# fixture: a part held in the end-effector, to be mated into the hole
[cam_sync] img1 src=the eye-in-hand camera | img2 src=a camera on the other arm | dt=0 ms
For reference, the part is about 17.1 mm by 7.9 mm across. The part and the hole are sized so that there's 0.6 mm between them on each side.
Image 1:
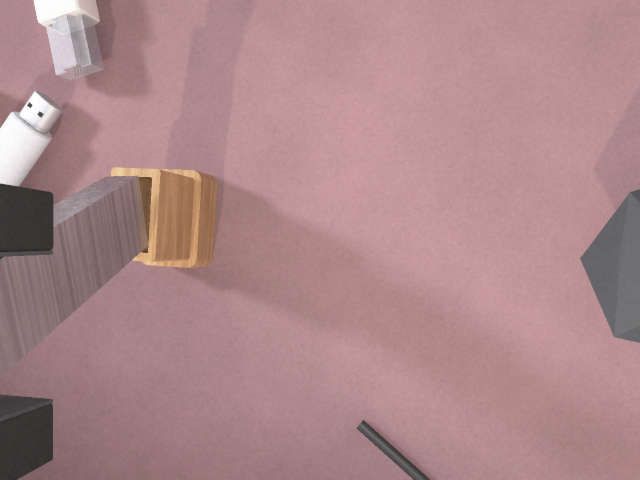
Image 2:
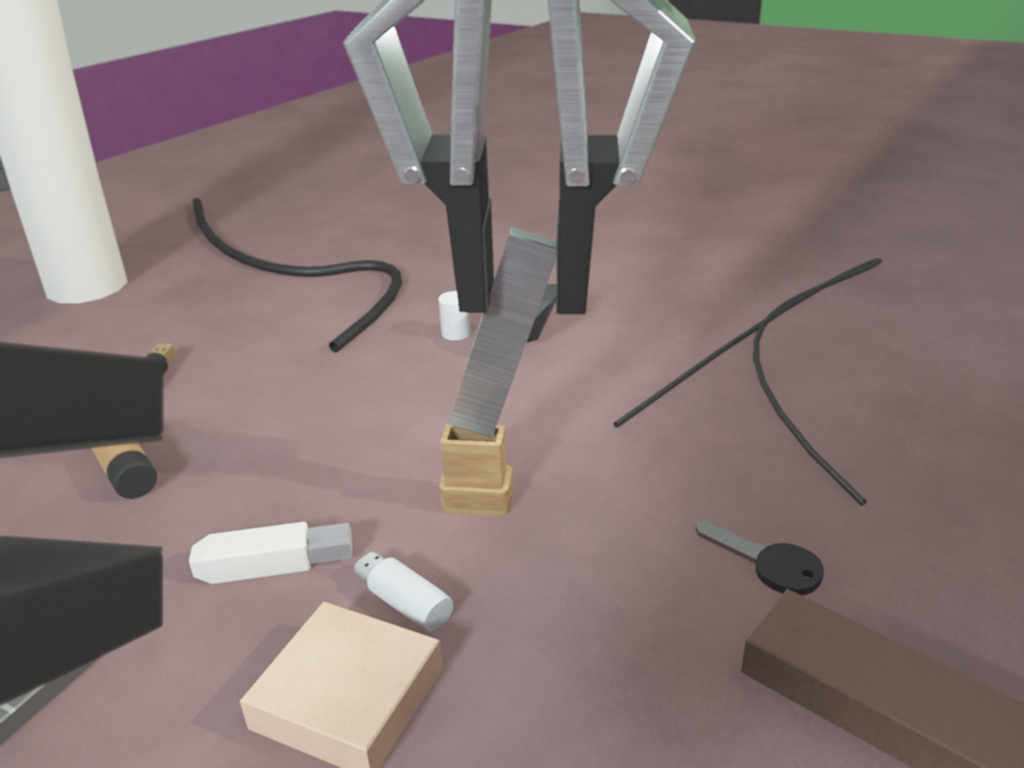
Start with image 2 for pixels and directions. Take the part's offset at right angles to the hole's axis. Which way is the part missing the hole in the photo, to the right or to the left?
It's missing it to the left.
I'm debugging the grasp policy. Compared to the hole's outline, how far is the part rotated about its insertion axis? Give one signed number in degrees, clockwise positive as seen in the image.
-3°
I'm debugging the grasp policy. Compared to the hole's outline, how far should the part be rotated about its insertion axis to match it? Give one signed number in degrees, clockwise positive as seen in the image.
3°
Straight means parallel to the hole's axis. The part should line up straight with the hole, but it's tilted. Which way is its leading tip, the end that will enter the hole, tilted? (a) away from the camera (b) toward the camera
b
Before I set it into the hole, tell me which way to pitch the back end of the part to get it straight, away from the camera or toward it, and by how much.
Toward the camera by 2°
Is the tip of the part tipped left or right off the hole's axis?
Left
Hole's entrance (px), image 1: (133, 214)
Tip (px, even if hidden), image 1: (128, 210)
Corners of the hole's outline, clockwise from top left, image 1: (118, 176), (152, 177), (147, 253), (114, 250)
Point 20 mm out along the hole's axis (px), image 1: (86, 209)
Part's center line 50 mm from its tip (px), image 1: (10, 294)
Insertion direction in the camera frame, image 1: [0.22, 0.01, 0.97]
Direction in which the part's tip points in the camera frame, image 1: [0.13, -0.32, 0.94]
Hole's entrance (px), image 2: (473, 434)
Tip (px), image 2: (470, 426)
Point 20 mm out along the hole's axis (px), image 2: (469, 388)
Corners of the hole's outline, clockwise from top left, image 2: (451, 426), (498, 428), (495, 442), (446, 440)
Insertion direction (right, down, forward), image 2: [0.04, 0.85, 0.52]
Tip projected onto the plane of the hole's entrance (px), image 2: (471, 433)
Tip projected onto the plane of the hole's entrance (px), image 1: (134, 211)
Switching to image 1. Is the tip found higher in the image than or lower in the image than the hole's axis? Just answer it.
Higher
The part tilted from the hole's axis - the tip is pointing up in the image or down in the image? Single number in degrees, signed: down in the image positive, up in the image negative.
-19
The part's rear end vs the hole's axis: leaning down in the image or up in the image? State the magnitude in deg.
Down, 19°
